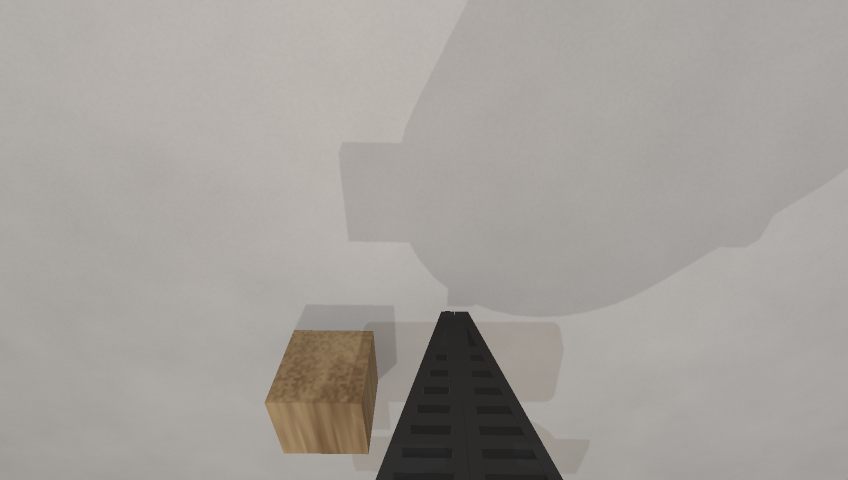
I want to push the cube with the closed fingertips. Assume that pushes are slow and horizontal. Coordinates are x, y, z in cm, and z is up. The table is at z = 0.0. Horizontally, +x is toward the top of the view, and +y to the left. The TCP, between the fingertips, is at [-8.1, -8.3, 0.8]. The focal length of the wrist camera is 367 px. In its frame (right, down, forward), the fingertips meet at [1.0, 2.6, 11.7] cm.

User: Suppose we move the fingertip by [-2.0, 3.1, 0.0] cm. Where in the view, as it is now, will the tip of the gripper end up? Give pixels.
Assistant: [361, 361]

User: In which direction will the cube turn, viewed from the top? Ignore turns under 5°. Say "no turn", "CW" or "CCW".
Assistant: CCW
